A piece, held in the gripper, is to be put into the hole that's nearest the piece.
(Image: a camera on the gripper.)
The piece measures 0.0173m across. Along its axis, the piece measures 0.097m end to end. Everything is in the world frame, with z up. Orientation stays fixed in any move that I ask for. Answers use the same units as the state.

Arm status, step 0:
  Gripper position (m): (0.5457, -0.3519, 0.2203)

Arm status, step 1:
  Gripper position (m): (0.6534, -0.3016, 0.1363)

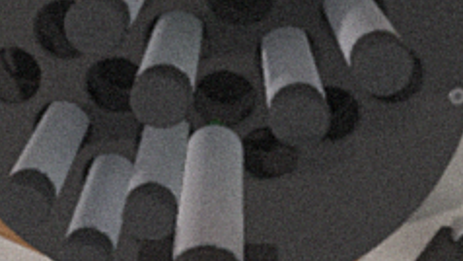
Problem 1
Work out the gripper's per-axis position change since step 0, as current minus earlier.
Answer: (0.1077, 0.0503, -0.0840)
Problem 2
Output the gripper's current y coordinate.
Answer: -0.3016
